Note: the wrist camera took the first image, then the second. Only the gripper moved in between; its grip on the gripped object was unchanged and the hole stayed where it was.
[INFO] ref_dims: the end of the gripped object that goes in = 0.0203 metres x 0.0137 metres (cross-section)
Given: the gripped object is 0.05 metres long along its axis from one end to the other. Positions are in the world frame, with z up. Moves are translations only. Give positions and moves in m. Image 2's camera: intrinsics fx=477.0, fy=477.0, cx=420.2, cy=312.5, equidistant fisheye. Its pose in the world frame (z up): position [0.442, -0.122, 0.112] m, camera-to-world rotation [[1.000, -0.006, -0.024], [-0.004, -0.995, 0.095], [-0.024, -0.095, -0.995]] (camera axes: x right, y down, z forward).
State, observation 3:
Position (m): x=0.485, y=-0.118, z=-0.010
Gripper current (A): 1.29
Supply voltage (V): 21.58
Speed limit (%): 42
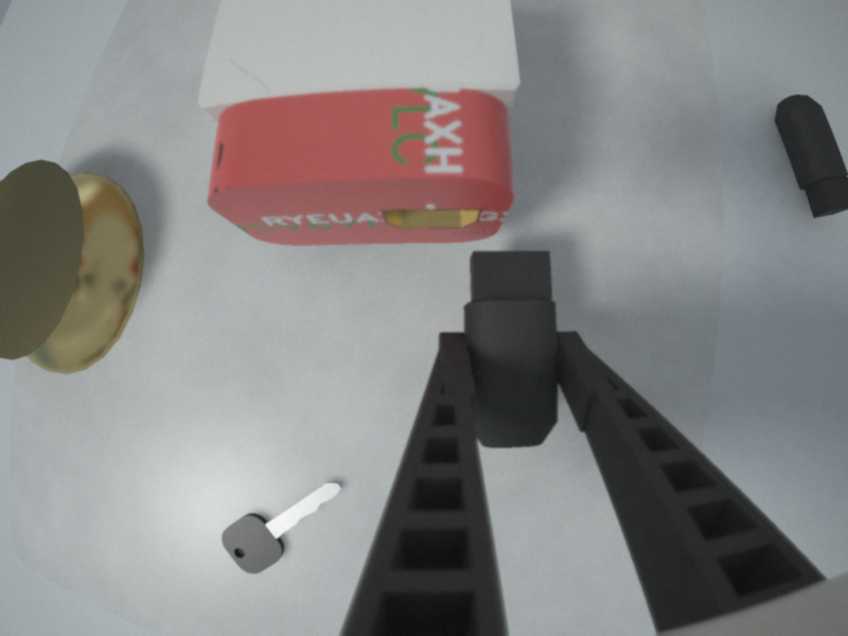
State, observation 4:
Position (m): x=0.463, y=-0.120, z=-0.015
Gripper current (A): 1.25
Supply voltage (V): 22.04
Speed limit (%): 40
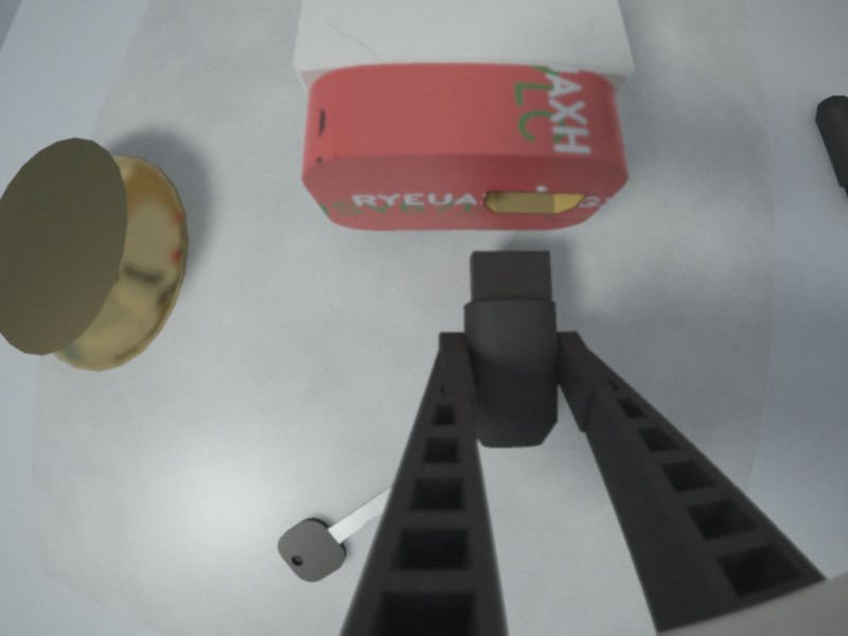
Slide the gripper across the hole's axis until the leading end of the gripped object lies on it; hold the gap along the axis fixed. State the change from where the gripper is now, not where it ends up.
x=0.002, y=0.000, z=0.024

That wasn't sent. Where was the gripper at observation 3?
x=0.485, y=-0.118, z=-0.010
